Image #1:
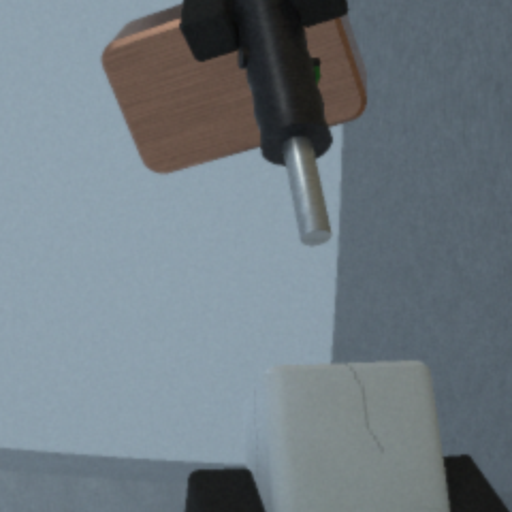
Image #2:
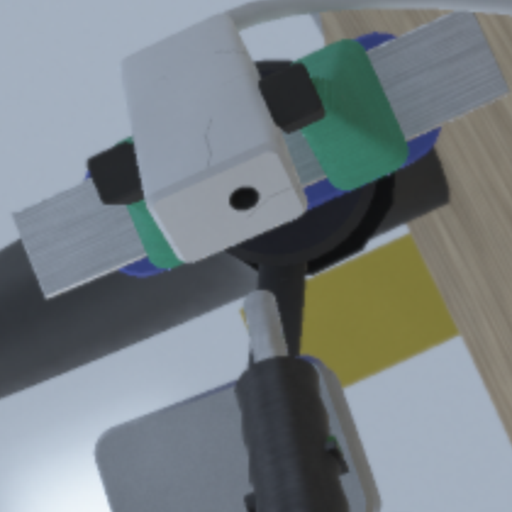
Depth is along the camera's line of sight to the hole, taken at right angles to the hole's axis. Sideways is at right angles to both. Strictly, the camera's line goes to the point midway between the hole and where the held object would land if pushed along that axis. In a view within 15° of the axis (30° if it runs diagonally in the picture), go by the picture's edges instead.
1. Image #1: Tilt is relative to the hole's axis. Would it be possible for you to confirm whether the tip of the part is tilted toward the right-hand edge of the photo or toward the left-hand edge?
It is tilted toward the right-hand edge.

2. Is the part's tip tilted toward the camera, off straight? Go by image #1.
Yes.

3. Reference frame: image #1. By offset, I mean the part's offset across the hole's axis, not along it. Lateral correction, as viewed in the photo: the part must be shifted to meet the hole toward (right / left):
Right

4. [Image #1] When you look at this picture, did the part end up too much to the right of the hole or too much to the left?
left
